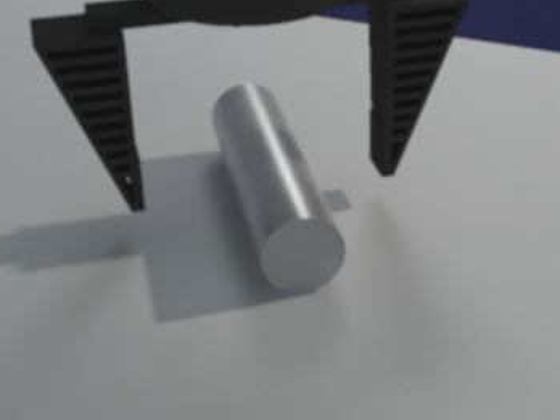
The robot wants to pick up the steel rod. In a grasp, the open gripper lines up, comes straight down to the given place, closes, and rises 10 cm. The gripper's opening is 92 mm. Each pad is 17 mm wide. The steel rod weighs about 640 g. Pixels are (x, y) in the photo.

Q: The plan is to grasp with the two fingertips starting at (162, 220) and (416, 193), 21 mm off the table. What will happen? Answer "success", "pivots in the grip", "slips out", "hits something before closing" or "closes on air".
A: slips out
